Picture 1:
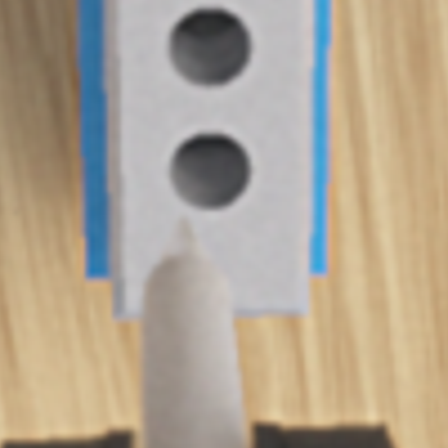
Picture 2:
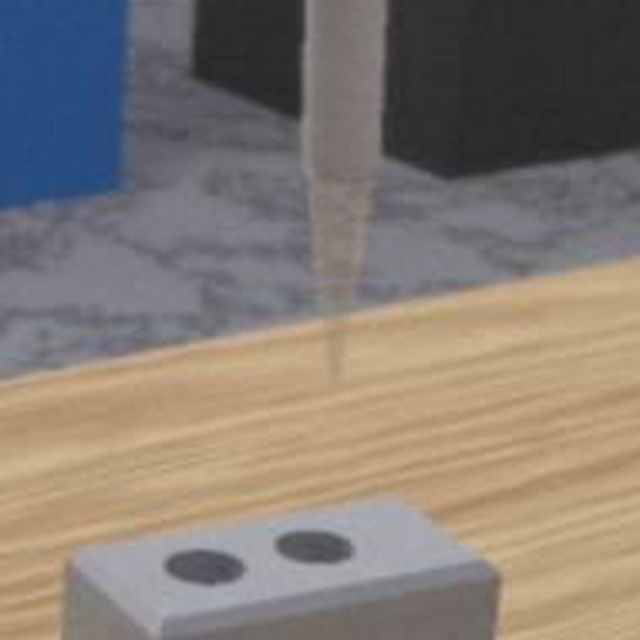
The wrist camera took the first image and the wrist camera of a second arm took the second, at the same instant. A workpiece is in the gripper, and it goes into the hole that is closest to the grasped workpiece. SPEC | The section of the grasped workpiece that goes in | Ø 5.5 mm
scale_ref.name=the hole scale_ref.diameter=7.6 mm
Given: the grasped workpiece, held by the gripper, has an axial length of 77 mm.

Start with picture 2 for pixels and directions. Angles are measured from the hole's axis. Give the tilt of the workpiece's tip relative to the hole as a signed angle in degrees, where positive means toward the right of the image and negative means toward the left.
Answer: +3.0°
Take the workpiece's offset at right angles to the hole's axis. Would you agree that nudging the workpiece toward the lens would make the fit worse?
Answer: Yes
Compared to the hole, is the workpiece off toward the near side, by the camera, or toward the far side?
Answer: Toward the near side, 2.9 mm.
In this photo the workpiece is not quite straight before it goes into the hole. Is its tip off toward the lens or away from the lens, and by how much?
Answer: Away from the lens, 1.9°
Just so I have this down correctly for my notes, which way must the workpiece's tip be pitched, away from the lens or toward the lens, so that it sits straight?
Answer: Toward
